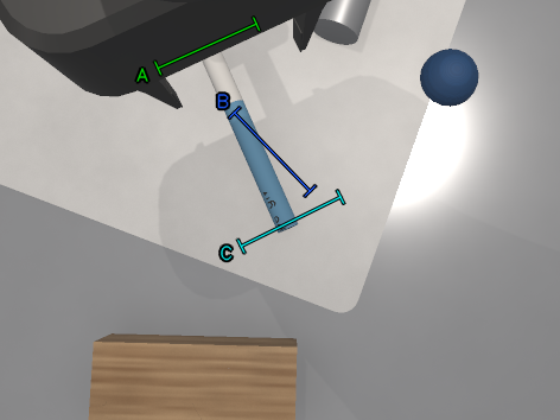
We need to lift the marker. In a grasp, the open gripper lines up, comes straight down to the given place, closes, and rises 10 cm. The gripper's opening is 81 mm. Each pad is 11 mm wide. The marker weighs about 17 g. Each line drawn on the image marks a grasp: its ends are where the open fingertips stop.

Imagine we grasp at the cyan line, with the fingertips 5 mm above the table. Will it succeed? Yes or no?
Yes
